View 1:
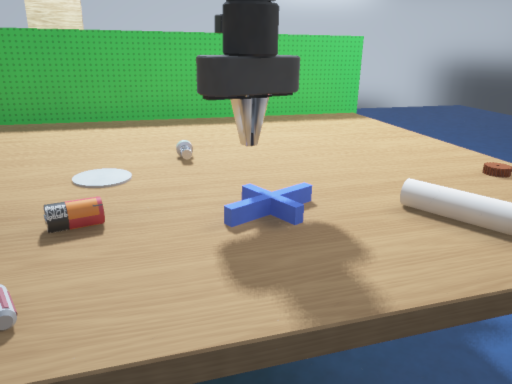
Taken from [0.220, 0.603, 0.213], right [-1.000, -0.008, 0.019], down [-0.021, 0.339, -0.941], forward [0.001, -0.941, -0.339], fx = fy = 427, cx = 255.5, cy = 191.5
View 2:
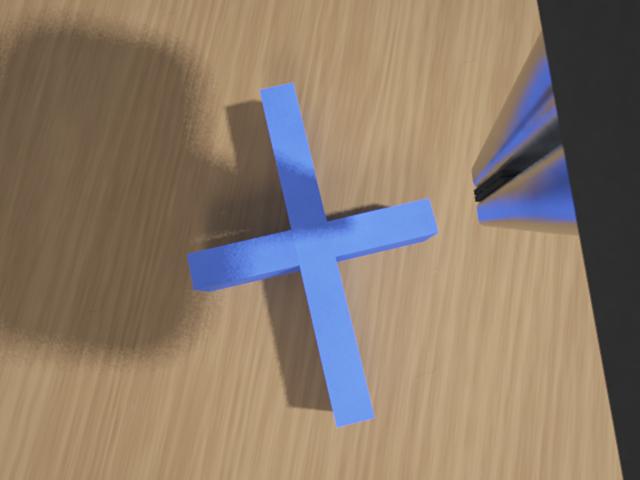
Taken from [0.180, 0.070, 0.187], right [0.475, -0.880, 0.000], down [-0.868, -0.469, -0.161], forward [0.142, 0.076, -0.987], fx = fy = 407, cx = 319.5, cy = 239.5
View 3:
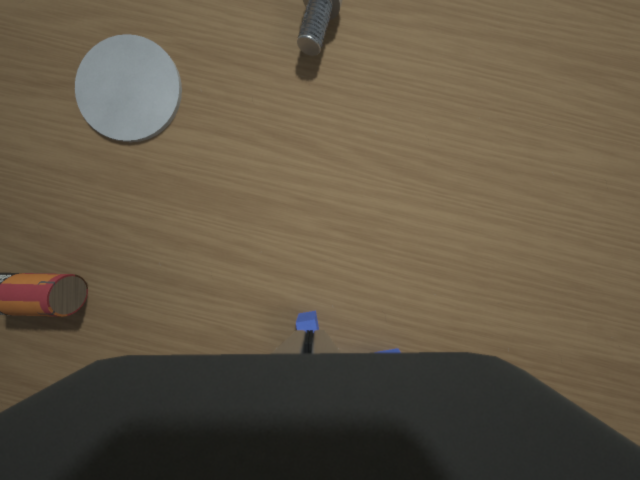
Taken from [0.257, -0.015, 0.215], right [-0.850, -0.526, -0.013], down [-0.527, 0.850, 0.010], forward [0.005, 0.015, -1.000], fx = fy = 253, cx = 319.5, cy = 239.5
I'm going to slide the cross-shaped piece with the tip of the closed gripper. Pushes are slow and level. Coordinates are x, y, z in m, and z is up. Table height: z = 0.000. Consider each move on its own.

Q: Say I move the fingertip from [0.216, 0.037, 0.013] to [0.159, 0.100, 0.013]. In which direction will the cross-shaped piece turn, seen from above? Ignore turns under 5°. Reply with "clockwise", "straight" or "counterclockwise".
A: clockwise

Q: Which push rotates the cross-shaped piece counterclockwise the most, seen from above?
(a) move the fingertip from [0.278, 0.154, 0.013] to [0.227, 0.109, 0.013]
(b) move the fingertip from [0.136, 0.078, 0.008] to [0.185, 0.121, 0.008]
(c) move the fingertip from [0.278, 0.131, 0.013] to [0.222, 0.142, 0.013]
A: (c)

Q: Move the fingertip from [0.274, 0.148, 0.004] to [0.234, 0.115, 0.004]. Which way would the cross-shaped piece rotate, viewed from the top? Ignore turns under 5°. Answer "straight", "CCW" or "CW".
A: straight

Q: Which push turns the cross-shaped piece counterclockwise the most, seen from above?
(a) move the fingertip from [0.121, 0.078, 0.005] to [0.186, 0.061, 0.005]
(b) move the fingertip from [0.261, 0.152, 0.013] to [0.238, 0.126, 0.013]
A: (a)
